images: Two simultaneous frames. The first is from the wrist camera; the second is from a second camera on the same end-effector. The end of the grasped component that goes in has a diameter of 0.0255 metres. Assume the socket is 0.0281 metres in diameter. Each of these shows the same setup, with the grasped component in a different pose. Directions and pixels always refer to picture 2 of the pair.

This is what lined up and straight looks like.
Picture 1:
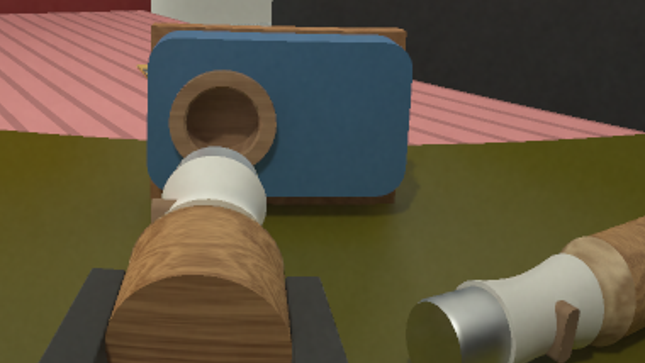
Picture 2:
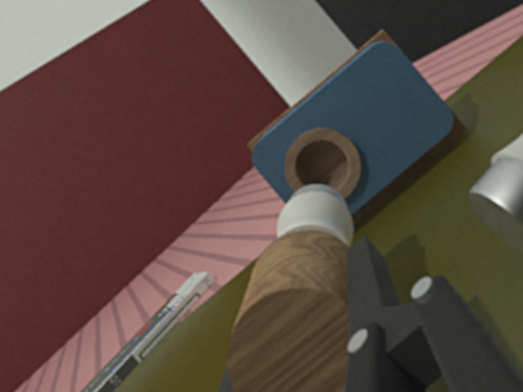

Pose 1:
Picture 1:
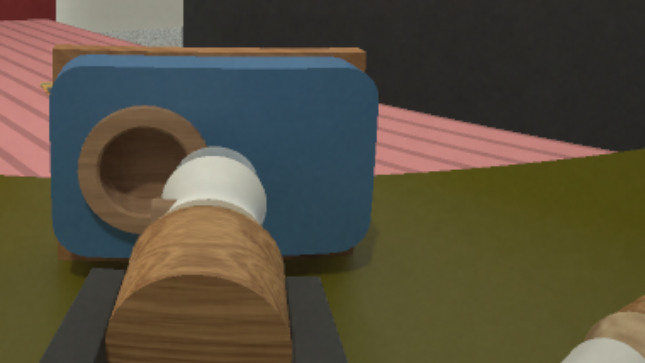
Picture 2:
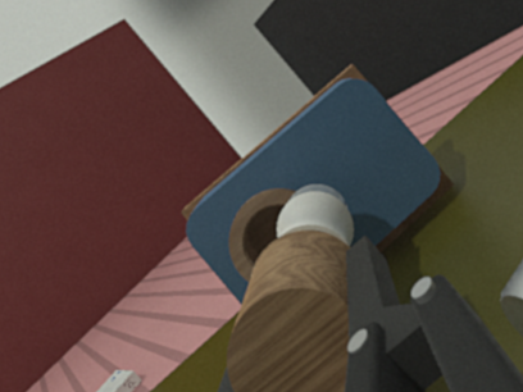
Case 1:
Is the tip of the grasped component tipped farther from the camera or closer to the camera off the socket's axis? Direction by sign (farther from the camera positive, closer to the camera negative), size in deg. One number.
-5
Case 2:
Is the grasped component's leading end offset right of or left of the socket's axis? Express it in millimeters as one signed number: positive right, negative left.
16.2

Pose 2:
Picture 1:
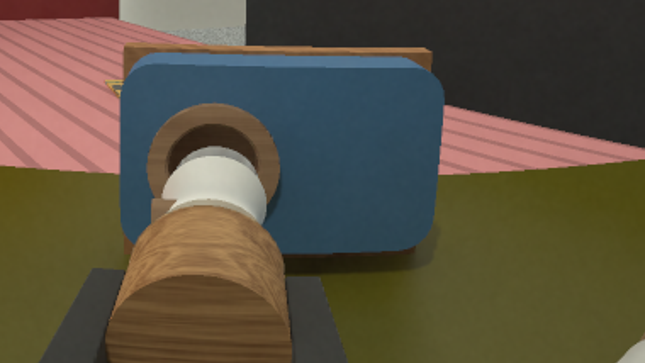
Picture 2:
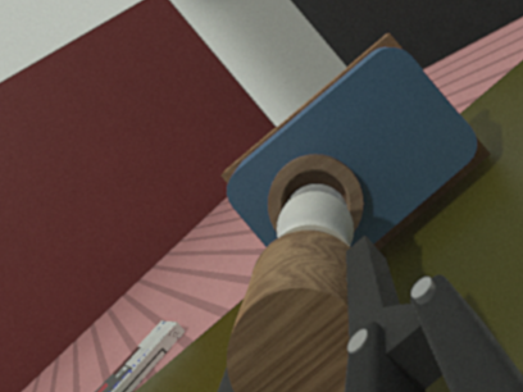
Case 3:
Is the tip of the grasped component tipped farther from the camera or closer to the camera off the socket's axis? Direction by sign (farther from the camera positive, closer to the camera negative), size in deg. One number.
-2
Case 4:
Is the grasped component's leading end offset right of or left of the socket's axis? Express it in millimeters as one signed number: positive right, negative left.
0.8

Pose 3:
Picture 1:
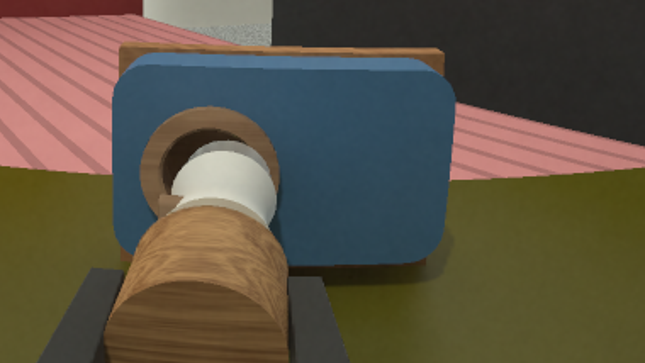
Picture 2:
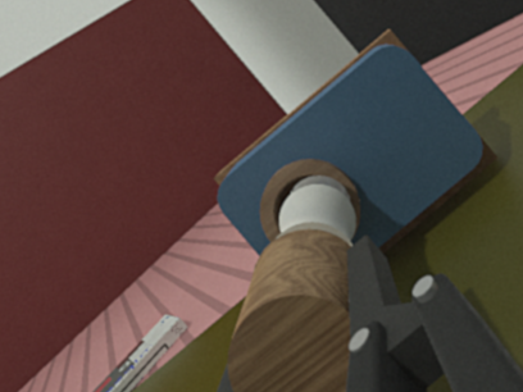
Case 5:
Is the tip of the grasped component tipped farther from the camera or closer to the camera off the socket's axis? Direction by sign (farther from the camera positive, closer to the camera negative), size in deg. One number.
-3
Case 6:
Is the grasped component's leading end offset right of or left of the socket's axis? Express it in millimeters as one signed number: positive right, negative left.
3.5
